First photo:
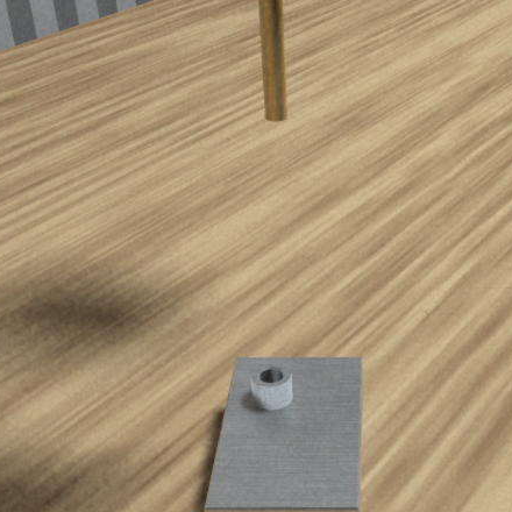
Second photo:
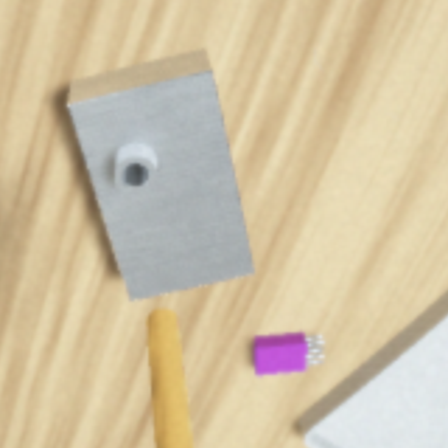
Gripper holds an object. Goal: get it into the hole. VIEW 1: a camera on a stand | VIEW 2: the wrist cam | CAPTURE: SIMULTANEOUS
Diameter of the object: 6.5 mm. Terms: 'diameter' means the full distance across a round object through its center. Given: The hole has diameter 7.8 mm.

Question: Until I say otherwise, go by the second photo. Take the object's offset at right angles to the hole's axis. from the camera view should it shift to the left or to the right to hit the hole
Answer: to the left
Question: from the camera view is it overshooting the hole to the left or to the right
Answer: to the right
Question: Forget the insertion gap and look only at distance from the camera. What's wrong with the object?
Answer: Too close to the camera.
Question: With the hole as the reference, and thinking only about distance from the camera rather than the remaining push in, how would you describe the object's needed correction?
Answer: Further from the camera
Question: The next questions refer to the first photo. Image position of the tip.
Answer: (276, 117)
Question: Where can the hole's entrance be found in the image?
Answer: (271, 374)
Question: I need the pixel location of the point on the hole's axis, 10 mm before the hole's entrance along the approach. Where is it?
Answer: (269, 350)
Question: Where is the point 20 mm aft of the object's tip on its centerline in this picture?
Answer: (272, 47)
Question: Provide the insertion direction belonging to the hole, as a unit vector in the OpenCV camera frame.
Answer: [-0.02, 0.81, 0.58]
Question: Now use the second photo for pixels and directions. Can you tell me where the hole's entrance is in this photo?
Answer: (136, 176)
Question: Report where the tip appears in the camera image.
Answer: (162, 321)
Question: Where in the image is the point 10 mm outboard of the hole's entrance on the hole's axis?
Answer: (136, 191)
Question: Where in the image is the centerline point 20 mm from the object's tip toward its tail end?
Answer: (168, 388)
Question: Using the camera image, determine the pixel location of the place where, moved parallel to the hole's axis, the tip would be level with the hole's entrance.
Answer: (147, 143)
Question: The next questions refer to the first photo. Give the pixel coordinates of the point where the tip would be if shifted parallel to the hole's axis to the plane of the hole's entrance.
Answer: (291, 357)
